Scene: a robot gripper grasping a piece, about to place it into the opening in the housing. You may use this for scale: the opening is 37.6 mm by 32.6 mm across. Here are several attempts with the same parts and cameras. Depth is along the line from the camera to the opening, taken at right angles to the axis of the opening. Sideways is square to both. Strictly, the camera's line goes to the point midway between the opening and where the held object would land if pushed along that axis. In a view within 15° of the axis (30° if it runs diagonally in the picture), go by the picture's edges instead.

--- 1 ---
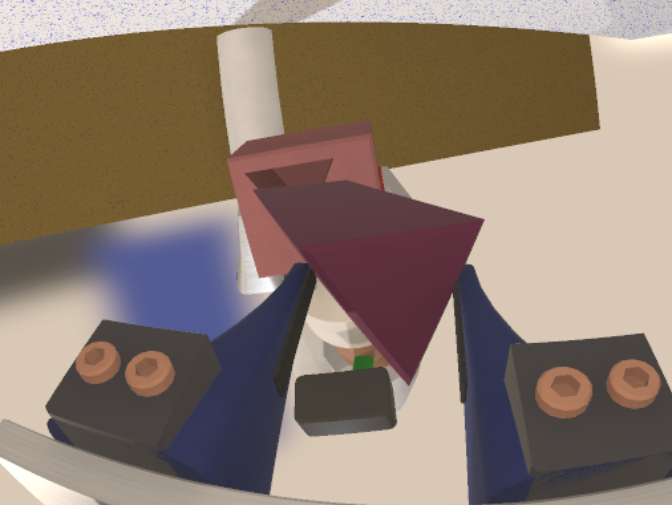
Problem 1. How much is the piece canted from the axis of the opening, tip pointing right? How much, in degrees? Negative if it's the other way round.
-11.8
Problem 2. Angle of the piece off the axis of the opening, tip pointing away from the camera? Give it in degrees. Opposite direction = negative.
17.9
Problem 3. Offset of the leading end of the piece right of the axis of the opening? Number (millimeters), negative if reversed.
6.1
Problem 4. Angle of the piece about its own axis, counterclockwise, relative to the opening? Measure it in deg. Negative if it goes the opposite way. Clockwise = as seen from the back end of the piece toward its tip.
-7.5
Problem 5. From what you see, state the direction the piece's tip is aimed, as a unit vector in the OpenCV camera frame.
[-0.42, -0.06, 0.91]

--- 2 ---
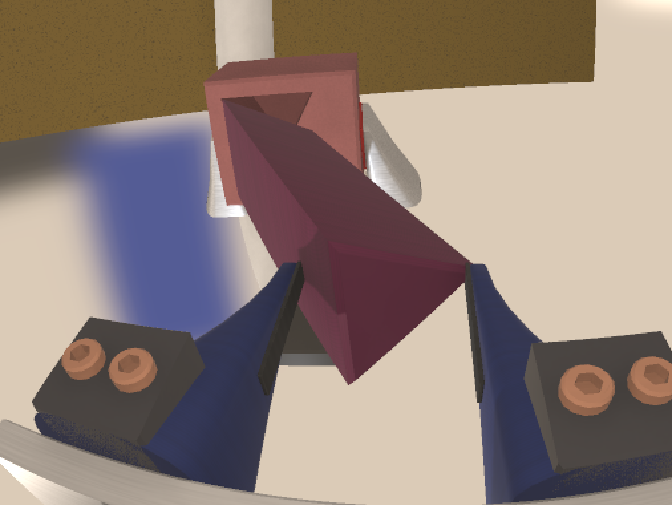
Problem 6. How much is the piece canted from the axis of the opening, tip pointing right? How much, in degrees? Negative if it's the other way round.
-21.1
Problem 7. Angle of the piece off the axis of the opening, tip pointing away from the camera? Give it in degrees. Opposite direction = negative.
16.0
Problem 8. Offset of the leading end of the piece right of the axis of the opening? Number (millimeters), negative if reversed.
-0.2
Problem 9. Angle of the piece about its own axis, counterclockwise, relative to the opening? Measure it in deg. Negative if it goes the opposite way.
-30.7
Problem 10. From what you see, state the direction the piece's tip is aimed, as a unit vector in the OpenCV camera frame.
[-0.53, -0.36, 0.76]

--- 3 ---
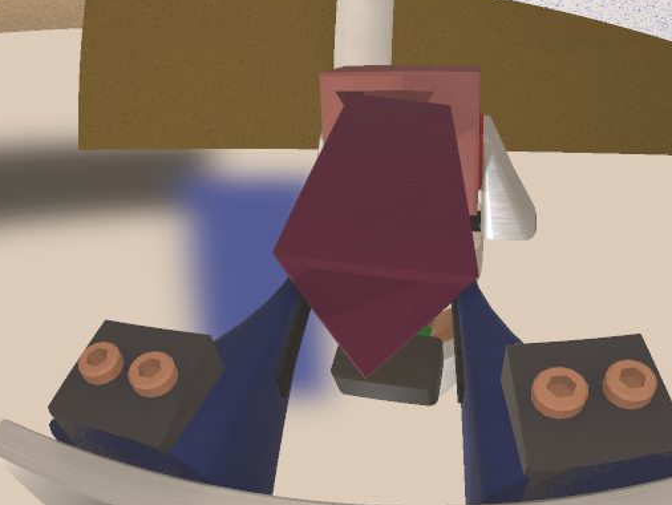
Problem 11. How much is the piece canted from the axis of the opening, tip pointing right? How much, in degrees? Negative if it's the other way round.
-7.5
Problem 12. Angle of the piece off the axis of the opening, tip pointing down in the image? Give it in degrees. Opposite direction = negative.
-8.8
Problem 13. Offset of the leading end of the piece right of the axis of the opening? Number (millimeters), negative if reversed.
6.0
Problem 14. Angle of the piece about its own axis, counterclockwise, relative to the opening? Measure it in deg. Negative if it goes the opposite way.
-8.3
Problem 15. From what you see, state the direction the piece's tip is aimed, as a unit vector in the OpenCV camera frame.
[0.01, -0.44, 0.90]

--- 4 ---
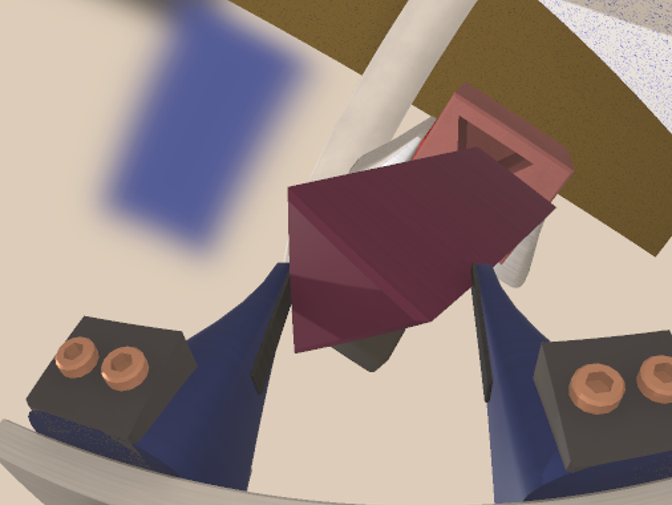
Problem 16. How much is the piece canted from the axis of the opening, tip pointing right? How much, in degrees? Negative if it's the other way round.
17.3
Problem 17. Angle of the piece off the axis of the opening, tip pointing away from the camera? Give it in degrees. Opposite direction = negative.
6.8
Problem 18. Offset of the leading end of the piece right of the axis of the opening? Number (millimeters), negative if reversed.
10.8
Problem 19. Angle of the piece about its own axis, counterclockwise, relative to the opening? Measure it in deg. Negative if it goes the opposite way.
1.2
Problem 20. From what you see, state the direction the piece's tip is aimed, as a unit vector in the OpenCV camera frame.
[0.48, -0.12, 0.87]

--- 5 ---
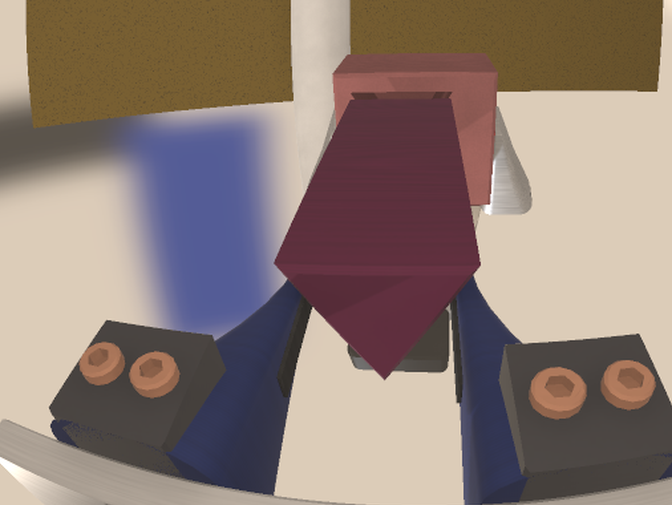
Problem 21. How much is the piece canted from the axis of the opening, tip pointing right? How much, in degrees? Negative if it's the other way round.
0.0
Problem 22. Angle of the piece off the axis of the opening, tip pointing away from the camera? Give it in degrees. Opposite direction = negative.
0.0
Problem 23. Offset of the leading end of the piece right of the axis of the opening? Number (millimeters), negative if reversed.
0.0
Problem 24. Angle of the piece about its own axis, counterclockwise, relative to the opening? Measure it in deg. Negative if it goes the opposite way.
0.0
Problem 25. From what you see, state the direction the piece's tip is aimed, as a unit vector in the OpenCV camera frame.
[0.01, -0.44, 0.90]

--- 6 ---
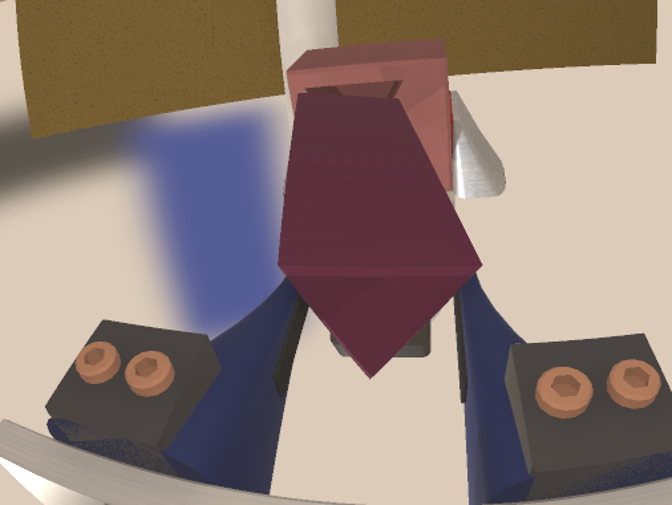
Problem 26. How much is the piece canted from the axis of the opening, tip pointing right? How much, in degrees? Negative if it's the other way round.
-10.4
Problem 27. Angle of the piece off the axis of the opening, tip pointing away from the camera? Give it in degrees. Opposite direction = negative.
5.0
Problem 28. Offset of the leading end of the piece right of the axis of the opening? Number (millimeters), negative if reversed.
-2.1
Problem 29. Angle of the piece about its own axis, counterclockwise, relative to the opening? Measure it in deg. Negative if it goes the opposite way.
-12.2
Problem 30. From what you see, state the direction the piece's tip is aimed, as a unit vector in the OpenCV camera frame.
[-0.19, -0.45, 0.87]

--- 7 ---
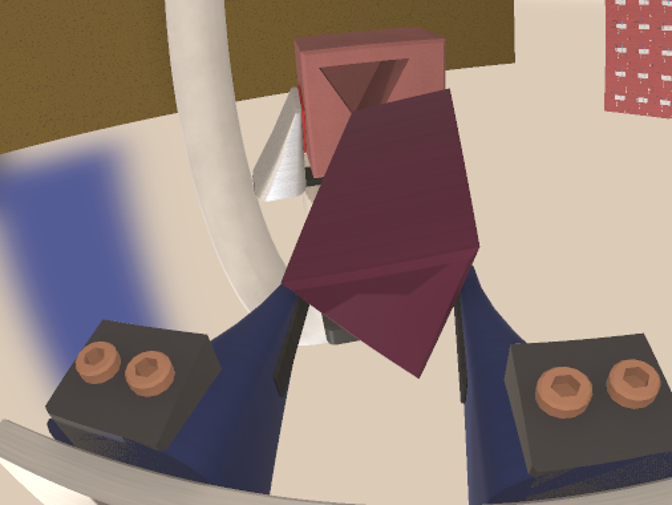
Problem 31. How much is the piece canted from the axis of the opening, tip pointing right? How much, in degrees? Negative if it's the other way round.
19.5
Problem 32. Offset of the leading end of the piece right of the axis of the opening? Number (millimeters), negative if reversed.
8.3
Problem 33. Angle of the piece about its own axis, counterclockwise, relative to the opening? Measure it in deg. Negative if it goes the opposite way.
13.1
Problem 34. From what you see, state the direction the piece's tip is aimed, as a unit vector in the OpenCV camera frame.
[0.01, -0.44, 0.90]

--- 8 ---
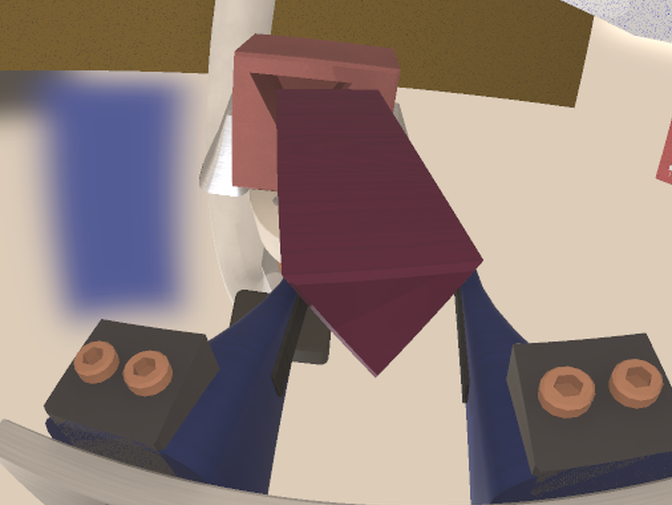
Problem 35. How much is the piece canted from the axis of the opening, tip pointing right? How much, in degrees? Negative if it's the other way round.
-9.6
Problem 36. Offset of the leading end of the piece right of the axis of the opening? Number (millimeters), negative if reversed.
10.9
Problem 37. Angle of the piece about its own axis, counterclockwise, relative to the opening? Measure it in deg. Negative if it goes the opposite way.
2.9
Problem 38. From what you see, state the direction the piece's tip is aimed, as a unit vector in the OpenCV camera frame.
[-0.27, -0.47, 0.84]
